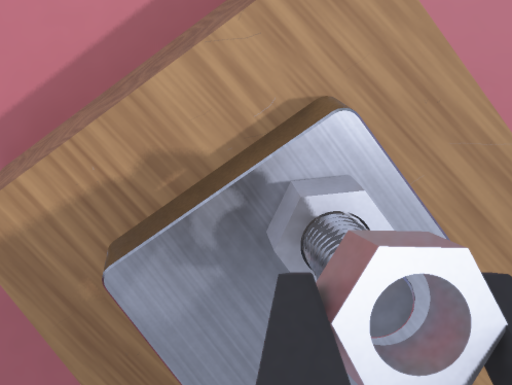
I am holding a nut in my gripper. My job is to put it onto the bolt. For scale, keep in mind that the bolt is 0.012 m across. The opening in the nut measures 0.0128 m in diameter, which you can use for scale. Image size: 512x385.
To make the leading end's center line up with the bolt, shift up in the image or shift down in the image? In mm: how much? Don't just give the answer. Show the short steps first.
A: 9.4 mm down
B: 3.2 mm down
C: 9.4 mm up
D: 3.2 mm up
Leading end at [384, 299], bolt at [374, 302]
Gap along the axis ≈ 5.7 mm
Pushed straight on, it lands at [372, 282]
Its miss has a component of 20.8 px up in the image
Scale that way ≈ 6.42 px/mm
Offset = 20.8 / 6.42 = 3.2 mm
=> B

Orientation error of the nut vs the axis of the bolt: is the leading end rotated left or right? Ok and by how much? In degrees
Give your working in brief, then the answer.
Leading end at [384, 299]
10 mm back along its center line: [419, 324]
If it were straight, that would be at [409, 335]
The difference has a component of 9.7 px right
At about 8.35 px/mm, that's 9.7 / 8.35 = 1.2 mm
Its tail end leans asin(1.2 / 10) = 7° that way, so its leading end points left
=> left, 7°

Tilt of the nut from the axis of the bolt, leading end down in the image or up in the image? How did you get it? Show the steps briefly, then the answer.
Leading end at [384, 299]
10 mm back along its center line: [419, 324]
If it were straight, that would be at [409, 335]
The difference has a component of 11.0 px up in the image
At about 7.52 px/mm, that's 11.0 / 7.52 = 1.5 mm
Its tail end leans asin(1.5 / 10) = 9° that way, so its leading end points down in the image
=> down

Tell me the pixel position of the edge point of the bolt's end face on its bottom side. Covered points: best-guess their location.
[372, 339]

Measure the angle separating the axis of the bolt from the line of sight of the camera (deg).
30°

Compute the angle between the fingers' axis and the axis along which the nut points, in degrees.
33°

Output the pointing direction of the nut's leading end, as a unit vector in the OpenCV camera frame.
[-0.03, -0.03, 1.00]
